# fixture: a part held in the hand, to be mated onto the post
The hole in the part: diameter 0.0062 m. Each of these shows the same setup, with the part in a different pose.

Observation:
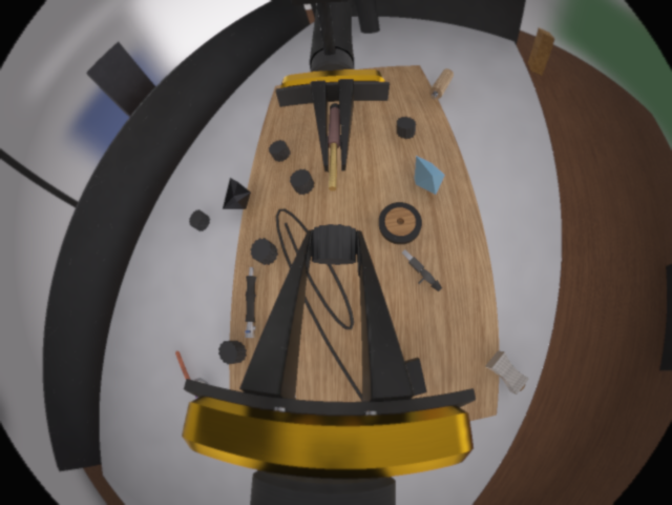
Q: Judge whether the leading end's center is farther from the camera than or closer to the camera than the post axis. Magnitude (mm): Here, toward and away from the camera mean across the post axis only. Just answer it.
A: farther, 8.6 mm
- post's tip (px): (332, 188)
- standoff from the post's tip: 30.0 mm

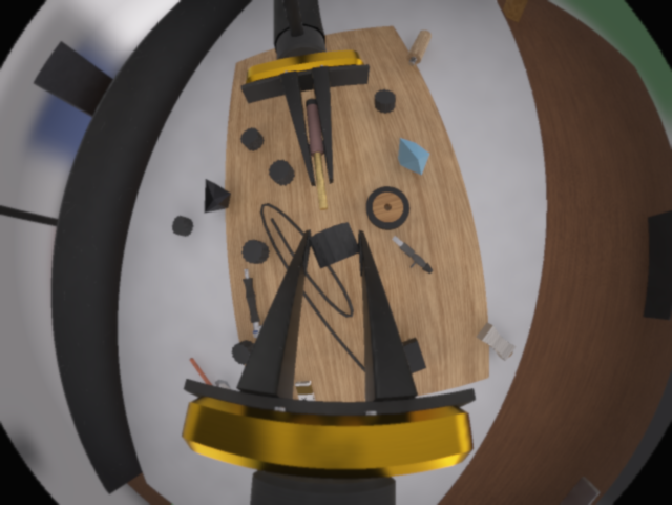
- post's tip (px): (323, 209)
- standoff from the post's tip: 15.5 mm
